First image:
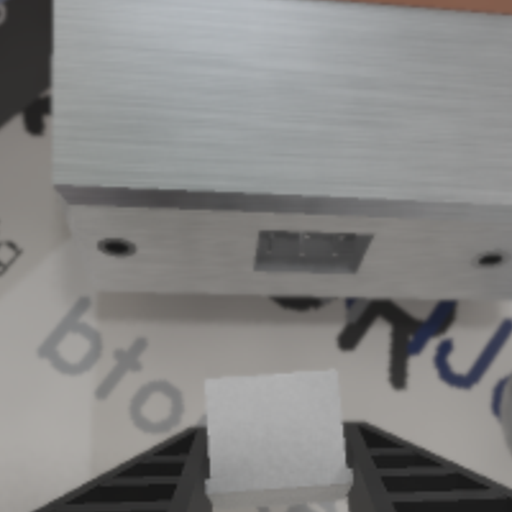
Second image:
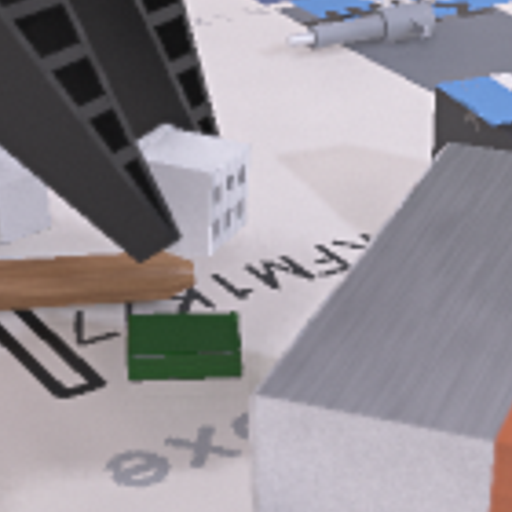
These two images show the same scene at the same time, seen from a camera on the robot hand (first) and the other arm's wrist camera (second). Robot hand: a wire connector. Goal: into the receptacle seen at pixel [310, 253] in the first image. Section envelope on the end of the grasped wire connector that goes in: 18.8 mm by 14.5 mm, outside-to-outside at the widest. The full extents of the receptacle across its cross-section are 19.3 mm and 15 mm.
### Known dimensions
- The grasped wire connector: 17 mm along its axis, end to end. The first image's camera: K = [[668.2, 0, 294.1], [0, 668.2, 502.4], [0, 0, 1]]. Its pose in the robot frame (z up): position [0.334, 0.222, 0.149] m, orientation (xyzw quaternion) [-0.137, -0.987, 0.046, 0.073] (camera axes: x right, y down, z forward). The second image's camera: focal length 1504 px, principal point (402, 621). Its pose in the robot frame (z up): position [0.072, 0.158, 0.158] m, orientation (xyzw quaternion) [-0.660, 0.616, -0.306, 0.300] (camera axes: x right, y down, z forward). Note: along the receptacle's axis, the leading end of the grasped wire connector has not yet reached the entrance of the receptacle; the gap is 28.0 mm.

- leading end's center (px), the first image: (271, 390)

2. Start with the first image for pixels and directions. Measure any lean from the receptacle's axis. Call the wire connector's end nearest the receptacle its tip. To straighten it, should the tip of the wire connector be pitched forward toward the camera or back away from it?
The tip should be pitched forward toward the camera.

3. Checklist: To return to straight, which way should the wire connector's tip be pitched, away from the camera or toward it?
The tip should be pitched 3° toward the camera.
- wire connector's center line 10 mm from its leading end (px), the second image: (176, 189)
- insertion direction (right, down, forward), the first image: [-0.03, -0.99, 0.11]

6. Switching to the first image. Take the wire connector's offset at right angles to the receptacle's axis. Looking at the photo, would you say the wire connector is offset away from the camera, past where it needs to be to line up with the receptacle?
No

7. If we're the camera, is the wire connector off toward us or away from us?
toward us
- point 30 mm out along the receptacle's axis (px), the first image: (316, 421)
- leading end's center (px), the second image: (230, 200)
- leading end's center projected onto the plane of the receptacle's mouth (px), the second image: (385, 226)

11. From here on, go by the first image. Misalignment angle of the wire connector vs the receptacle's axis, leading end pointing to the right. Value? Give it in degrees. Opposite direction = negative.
-3

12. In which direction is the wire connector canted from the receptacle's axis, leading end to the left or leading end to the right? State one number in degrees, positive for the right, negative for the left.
-3

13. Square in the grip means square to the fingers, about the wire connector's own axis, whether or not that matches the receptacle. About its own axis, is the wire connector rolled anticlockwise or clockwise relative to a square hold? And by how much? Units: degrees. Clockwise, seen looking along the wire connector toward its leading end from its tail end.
0°
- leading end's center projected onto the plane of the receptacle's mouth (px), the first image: (266, 216)
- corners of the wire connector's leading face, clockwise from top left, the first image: (204, 378), (337, 369), (330, 400), (215, 409)

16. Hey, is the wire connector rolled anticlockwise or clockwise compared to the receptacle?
anticlockwise

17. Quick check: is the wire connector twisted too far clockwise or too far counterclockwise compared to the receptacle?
counterclockwise
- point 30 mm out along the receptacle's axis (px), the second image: (202, 282)

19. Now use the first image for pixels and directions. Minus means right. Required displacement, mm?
-7.1 mm
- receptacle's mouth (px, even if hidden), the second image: (367, 311)
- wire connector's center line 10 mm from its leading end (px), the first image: (276, 454)
